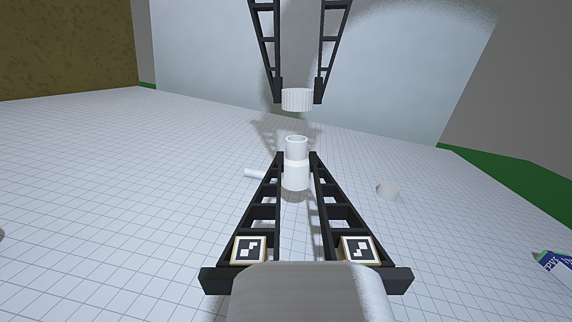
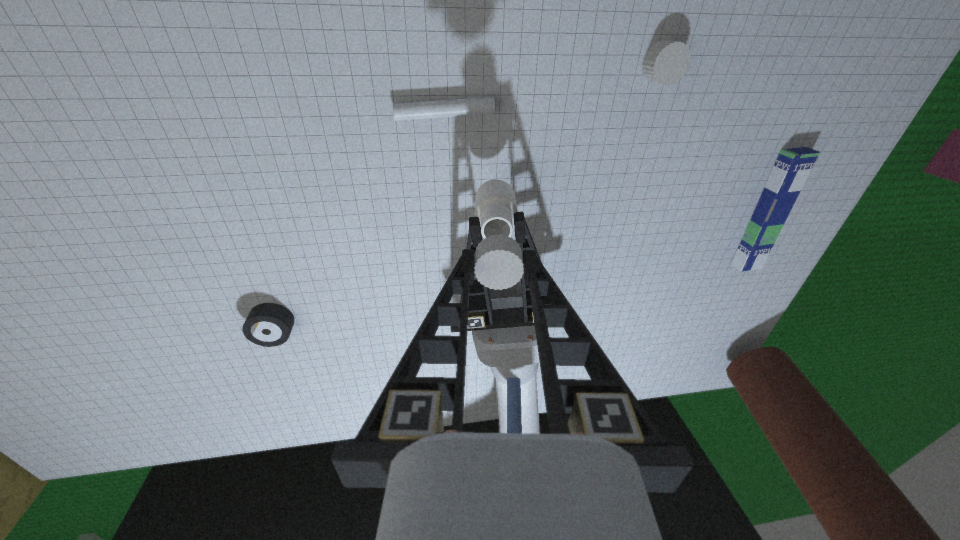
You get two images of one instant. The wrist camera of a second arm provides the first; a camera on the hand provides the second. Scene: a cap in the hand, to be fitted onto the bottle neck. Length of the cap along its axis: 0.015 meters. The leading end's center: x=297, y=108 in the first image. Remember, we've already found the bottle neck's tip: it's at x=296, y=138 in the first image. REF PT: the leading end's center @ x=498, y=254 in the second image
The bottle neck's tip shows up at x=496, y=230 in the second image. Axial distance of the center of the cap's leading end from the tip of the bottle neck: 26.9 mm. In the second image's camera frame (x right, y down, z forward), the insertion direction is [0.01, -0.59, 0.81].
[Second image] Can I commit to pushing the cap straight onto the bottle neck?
Yes. It's lined up and straight, so push it straight on.
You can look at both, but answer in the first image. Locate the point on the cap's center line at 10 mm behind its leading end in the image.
x=297, y=96
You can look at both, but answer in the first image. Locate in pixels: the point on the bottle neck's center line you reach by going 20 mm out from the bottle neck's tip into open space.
x=297, y=116
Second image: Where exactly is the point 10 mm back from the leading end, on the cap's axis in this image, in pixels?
x=498, y=264
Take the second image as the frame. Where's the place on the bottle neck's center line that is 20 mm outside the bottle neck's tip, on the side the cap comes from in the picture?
x=497, y=248
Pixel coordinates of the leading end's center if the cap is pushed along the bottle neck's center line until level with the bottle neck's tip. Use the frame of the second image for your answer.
x=496, y=230
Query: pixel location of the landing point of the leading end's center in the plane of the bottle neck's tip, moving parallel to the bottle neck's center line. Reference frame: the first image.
x=296, y=138
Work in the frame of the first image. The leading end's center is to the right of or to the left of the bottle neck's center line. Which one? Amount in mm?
0.0 mm
